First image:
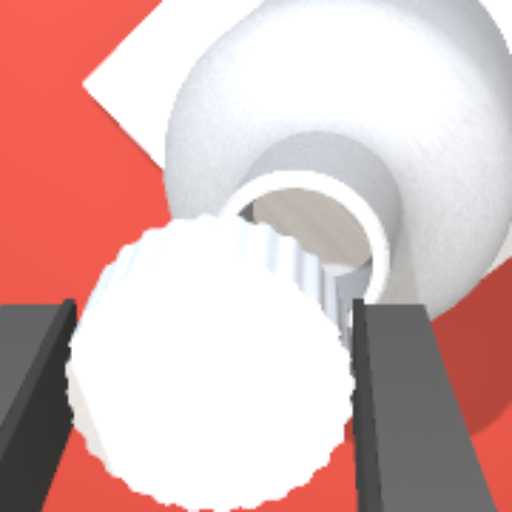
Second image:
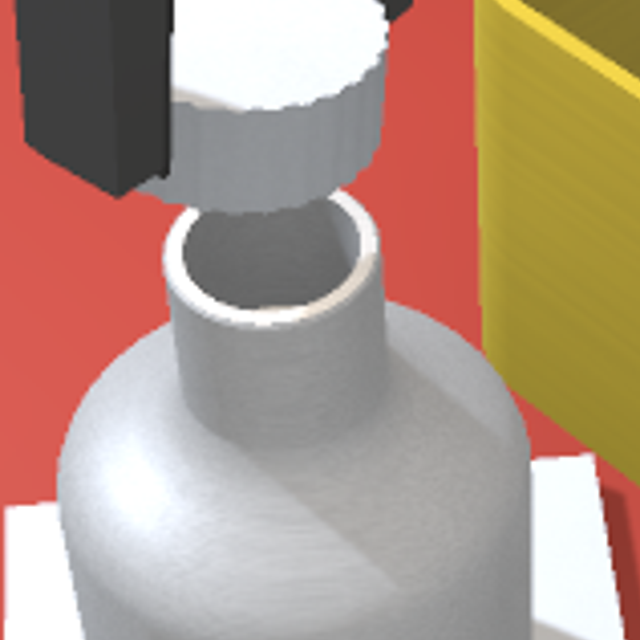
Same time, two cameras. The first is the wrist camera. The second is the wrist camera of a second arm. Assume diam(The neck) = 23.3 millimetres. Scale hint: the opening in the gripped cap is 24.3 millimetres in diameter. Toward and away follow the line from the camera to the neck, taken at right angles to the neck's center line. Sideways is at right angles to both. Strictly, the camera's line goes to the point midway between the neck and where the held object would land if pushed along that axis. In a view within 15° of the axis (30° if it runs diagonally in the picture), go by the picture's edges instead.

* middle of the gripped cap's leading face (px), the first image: [218, 340]
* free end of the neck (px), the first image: [298, 260]
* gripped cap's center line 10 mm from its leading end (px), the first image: [211, 382]
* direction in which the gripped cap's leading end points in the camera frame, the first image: [0.00, -0.44, 0.90]
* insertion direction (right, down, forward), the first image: [0.15, -0.42, 0.90]
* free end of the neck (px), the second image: [271, 247]
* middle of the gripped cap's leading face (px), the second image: [232, 123]
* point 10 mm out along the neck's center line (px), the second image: [264, 177]
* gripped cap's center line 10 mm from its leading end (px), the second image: [235, 37]
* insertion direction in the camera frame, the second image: [0.02, 0.66, 0.75]
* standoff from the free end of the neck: 22.0 mm
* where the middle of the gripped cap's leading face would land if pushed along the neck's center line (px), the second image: [250, 281]
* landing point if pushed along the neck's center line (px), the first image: [258, 268]
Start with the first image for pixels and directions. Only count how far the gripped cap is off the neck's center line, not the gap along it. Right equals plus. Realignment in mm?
4.0 mm
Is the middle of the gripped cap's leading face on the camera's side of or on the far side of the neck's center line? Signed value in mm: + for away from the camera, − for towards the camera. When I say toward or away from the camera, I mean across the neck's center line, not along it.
3.6
